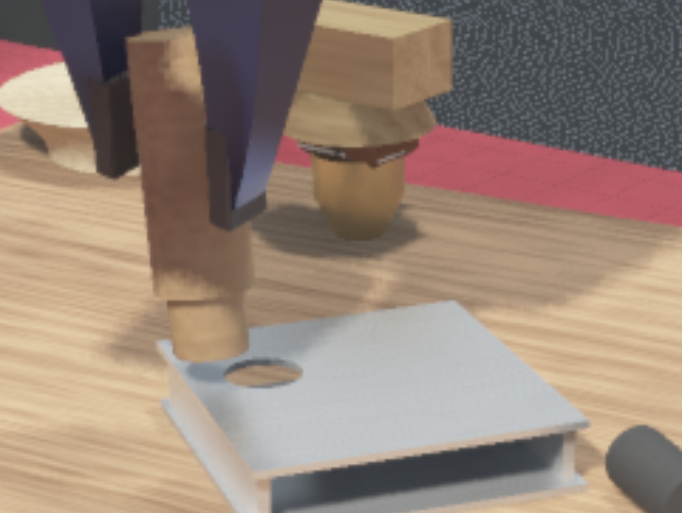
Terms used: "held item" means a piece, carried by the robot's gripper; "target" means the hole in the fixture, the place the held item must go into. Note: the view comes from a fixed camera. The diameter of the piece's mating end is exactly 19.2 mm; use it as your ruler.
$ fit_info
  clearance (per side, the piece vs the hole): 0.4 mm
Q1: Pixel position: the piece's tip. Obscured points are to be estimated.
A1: (211, 352)
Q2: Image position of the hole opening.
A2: (263, 373)
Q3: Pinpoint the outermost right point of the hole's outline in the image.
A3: (303, 371)
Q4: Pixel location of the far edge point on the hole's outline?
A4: (262, 358)
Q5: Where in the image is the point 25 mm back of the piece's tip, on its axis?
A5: (201, 253)
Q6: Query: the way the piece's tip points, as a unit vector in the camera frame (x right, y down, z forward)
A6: [0.10, 0.97, 0.23]
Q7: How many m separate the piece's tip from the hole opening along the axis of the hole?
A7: 0.008 m
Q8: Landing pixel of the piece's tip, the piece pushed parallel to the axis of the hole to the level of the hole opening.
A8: (212, 382)
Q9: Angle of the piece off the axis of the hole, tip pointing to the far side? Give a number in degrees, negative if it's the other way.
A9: -8
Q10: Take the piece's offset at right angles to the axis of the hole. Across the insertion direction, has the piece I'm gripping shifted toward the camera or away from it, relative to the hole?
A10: It has shifted toward the camera.
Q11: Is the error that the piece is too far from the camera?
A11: No
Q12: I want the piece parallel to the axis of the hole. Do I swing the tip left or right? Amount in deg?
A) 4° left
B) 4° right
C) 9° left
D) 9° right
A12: A
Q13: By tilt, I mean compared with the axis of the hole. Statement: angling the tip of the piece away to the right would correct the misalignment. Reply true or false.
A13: false
